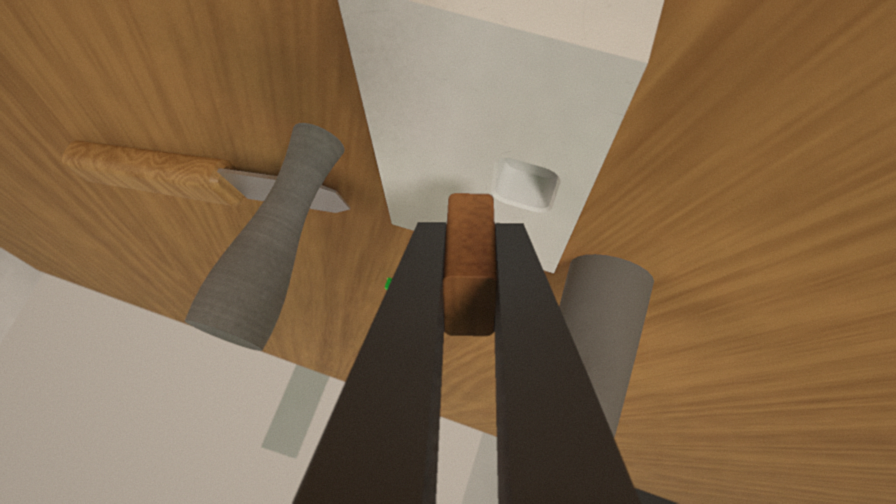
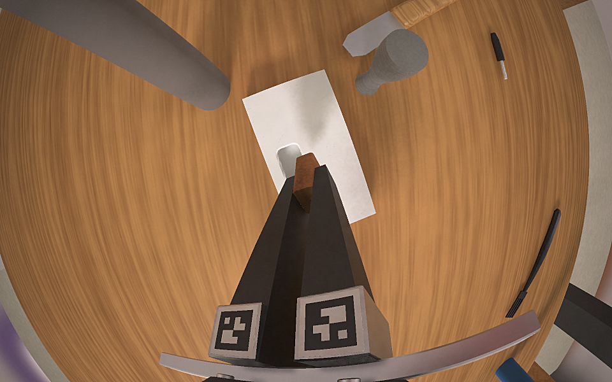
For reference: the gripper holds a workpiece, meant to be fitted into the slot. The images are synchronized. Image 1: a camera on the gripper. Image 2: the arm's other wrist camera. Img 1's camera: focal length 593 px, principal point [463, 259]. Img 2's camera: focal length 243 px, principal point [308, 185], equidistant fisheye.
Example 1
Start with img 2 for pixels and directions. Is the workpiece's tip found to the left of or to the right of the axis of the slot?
right
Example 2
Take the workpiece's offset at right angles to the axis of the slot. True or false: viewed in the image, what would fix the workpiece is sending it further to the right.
False
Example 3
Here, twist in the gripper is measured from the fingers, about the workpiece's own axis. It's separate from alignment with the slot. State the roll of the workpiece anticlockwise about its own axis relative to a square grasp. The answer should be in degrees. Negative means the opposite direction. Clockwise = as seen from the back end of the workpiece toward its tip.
0
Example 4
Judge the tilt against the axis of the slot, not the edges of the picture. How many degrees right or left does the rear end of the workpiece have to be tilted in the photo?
4° right.
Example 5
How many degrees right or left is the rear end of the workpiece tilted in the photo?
4° left.
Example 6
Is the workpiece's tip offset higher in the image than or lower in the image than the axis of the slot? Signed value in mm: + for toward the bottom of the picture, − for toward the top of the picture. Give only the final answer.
1
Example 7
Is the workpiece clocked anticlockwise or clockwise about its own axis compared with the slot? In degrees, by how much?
5° anticlockwise
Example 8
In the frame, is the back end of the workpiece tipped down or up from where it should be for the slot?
down
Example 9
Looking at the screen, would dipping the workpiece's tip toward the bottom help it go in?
Yes
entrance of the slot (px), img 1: [524, 187]
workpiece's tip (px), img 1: [470, 222]
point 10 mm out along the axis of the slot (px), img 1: [512, 223]
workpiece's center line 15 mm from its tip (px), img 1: [470, 267]
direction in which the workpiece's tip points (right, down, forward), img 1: [0.02, -0.65, 0.76]
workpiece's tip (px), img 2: [310, 165]
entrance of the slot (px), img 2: [292, 162]
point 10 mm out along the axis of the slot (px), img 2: [292, 163]
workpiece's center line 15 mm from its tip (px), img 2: [309, 184]
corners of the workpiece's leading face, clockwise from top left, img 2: [295, 157], [312, 151], [324, 173], [308, 179]
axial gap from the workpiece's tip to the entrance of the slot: 15 mm
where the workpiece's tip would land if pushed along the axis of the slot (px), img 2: [308, 164]
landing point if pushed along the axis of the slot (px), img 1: [490, 167]
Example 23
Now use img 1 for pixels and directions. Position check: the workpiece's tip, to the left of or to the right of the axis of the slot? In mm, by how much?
9 mm left
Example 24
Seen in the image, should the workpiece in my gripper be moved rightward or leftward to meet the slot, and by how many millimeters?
Rightward, 9 mm
